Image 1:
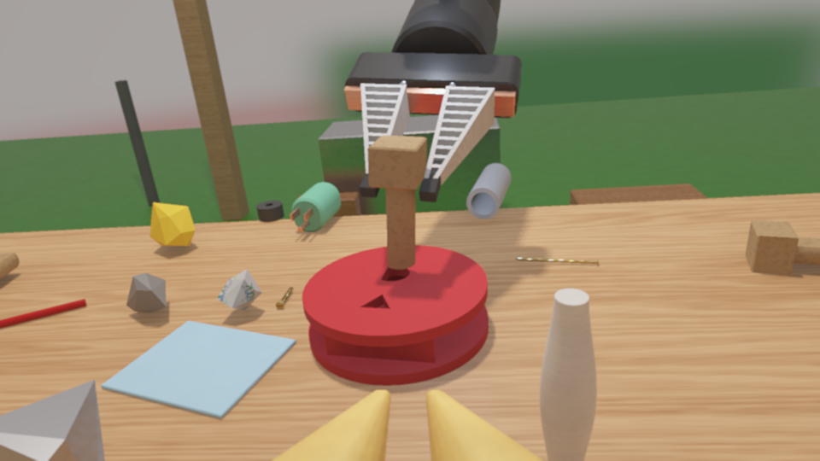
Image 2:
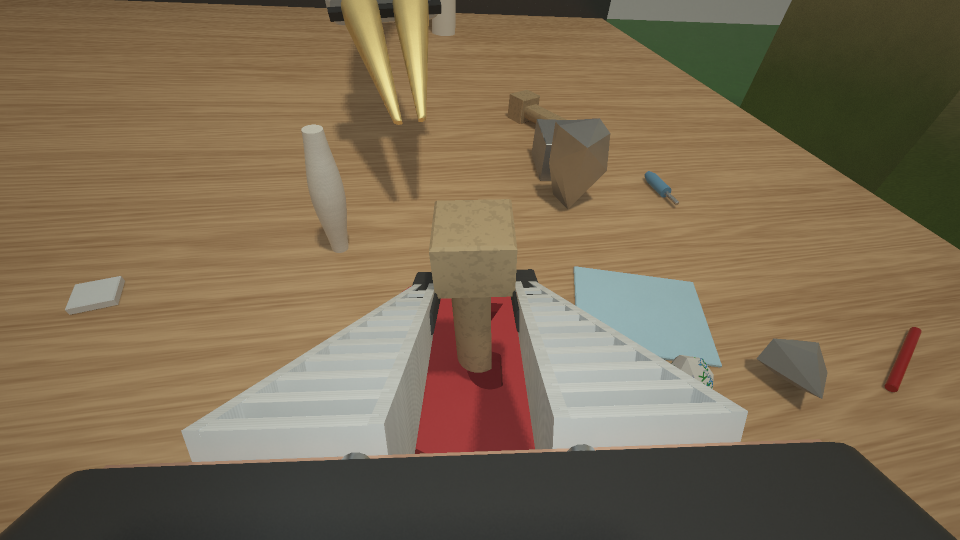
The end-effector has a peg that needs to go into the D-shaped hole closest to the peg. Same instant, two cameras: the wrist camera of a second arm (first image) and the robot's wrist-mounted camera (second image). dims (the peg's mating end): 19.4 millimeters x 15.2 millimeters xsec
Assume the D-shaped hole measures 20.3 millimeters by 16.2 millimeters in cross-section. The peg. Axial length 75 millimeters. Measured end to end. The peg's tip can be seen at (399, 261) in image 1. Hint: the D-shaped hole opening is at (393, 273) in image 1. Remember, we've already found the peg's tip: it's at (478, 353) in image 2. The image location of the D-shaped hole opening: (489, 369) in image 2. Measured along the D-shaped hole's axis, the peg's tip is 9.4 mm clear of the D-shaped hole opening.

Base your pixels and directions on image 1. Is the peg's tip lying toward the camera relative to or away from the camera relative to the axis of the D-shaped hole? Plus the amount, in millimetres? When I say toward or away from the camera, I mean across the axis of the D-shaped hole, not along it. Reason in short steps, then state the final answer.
Image 1: bottom at (399, 261), D-shaped hole at (393, 273)
Image 2: bottom at (478, 353), D-shaped hole at (489, 369)
Let g be the gap along the axis, d the offset away from image 1's camera, and s the offset to the right in image 1
s ≈ 4.5 mm
In image 1 it looks 6.7 mm out along the axis: 0.89 g + 0.46 d = 6.7
In image 2 it looks 6.3 mm out along the axis: 0.54 g - 0.76 d - 0.35 s = 6.3
Solving: g = 9.4 mm, d = -3.7 mm
Final answer: 3.7 mm toward
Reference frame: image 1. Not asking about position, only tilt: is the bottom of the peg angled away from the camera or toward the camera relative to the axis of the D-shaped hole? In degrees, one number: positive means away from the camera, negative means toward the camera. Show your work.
Bottom at (399, 261)
50 mm back along its center line: (398, 184)
If it were straight, that would be at (392, 184)
The difference has a component of 0.6 px toward the camera
At about 0.54 px/mm, that's 0.6 / 0.54 = 1.1 mm
Its upper end leans asin(1.1 / 50) = 1° that way, so its bottom points away from the camera
Final answer: 1
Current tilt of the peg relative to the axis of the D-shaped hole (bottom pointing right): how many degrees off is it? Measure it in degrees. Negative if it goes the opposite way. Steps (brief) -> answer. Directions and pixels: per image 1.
Bottom at (399, 261)
50 mm back along its center line: (398, 184)
If it were straight, that would be at (392, 184)
The difference has a component of 6.2 px right
At about 1.74 px/mm, that's 6.2 / 1.74 = 3.6 mm
Its upper end leans asin(3.6 / 50) = 4° that way, so its bottom points left
Final answer: -4
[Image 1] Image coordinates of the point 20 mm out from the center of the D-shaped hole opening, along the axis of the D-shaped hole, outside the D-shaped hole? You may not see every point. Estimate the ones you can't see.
(390, 244)
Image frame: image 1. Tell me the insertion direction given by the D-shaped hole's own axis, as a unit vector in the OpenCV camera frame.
[0.08, 0.92, 0.39]
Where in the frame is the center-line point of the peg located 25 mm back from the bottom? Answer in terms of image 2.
(477, 318)
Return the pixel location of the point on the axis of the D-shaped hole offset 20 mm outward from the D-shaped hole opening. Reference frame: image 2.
(492, 344)
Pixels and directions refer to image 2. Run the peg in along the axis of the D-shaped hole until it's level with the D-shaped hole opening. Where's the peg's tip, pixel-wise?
(477, 365)
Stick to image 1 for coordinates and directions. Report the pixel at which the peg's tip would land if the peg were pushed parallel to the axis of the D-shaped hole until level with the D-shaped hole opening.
(401, 275)
